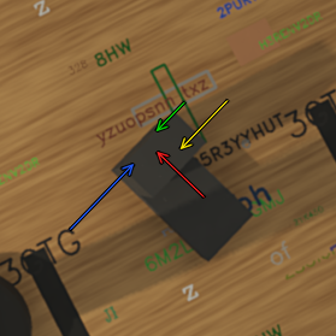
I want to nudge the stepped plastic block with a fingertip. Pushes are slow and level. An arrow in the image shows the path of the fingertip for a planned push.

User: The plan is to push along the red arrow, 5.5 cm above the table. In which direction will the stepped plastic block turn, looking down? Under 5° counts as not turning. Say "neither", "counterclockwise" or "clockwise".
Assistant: neither
